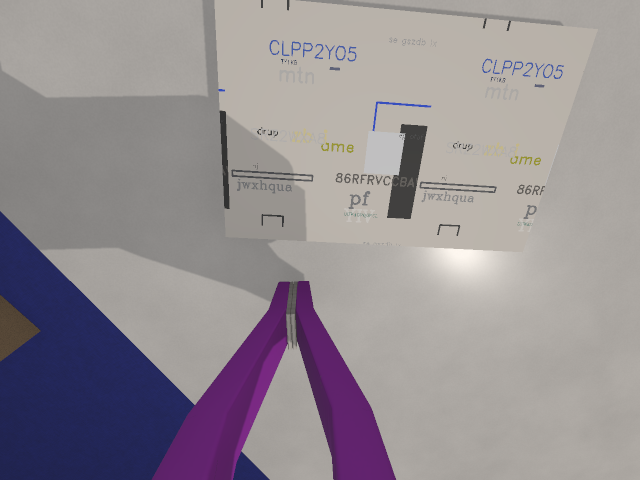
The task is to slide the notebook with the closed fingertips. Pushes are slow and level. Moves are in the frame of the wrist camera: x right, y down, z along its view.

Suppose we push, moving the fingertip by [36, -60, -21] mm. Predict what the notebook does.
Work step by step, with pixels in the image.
The push goes from [294, 296] to [372, 169].
In the image, it goes mostly up.
The center of mass is at [389, 142].
The push's line passes through the center of mass.
Pushing up, through the center of mass, slides it with almost no turn.
Answer: It slides along with almost no turn.

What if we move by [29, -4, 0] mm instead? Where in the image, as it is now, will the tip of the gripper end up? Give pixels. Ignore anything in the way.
[350, 289]

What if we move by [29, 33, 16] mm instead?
[348, 349]

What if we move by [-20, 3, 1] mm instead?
[256, 303]

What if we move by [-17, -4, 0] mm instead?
[262, 289]
